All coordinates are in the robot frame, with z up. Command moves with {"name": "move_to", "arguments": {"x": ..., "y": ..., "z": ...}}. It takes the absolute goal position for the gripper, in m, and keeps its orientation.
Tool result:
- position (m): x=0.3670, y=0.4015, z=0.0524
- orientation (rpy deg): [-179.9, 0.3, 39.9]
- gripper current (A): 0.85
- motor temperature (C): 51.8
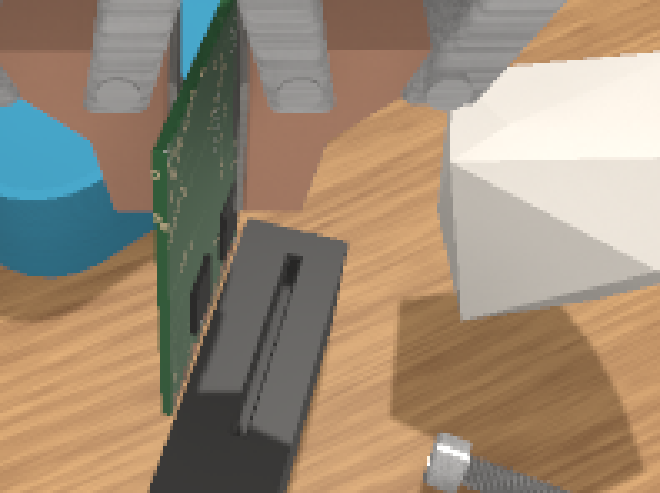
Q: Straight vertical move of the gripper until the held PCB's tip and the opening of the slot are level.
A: {"name": "move_to", "arguments": {"x": 0.3670, "y": 0.4015, "z": 0.0477}}
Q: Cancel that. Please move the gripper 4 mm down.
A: {"name": "move_to", "arguments": {"x": 0.3670, "y": 0.4015, "z": 0.0484}}
